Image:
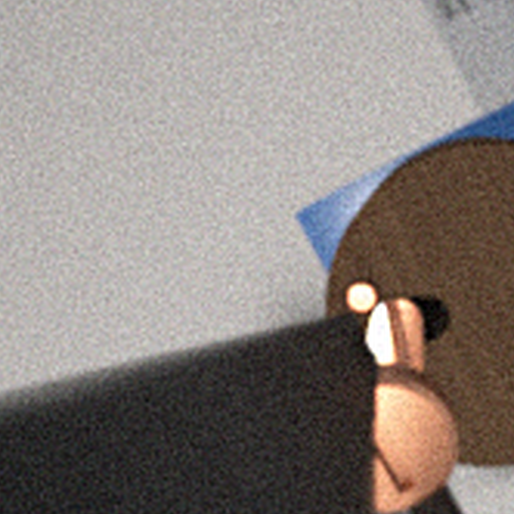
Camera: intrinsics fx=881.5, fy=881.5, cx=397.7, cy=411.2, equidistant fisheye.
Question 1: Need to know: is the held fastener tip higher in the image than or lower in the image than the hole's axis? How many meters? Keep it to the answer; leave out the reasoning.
0.0016 m higher

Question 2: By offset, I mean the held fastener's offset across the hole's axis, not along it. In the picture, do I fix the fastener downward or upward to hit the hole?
Fix it downward in the picture.

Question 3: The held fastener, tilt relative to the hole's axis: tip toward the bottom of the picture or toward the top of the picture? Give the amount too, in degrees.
0 degrees

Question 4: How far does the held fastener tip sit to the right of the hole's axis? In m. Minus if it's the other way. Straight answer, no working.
-0.0050

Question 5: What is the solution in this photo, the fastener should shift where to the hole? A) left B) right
B

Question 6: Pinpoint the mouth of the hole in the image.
(425, 318)

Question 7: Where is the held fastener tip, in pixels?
(397, 323)

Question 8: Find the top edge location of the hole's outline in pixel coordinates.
(425, 293)

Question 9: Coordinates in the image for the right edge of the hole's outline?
(450, 318)

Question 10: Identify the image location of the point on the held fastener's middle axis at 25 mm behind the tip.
(393, 362)

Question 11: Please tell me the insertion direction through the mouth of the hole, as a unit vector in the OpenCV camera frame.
[0.06, -0.35, 0.94]

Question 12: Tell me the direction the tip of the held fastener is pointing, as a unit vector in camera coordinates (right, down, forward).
[0.03, -0.36, 0.93]

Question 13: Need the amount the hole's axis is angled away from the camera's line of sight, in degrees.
14

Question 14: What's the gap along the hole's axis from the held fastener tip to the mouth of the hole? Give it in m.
Hard to tell when looking along the axis: about 0.0000 to 0.0170 m. A look from the side would help.

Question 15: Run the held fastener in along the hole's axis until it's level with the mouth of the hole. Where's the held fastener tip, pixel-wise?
(400, 310)
